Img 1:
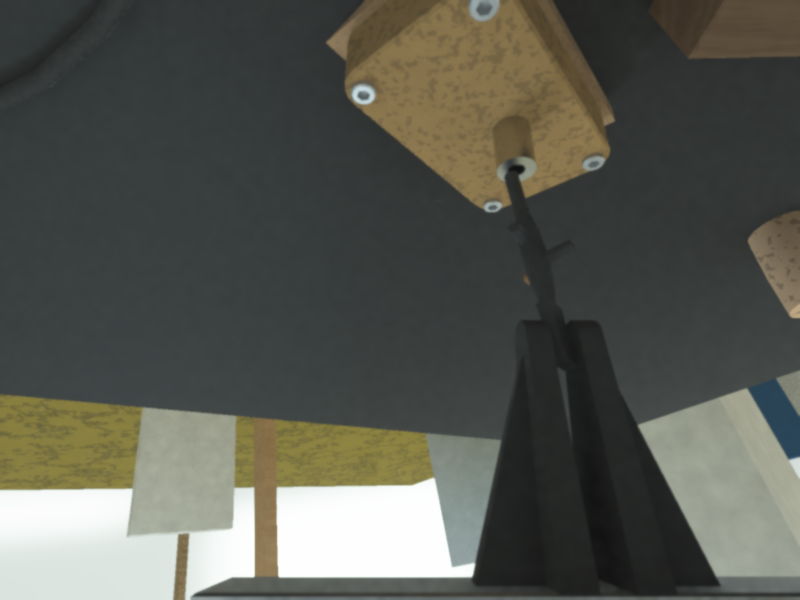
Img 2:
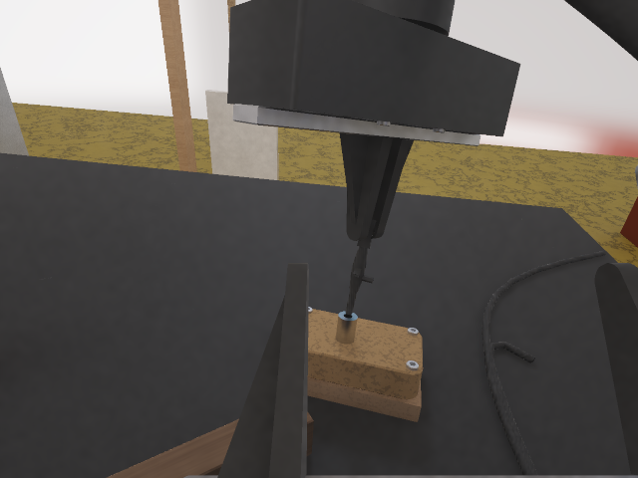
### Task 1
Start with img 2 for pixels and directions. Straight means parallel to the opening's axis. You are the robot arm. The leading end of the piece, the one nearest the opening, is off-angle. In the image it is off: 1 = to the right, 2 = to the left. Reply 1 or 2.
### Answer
2

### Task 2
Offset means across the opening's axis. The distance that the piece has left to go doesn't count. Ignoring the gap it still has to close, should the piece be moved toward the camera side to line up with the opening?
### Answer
Yes

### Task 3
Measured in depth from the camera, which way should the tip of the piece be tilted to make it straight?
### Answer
Toward the camera

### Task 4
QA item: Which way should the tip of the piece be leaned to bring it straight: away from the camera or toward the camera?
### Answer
The tip should be leaned 9° toward the camera.
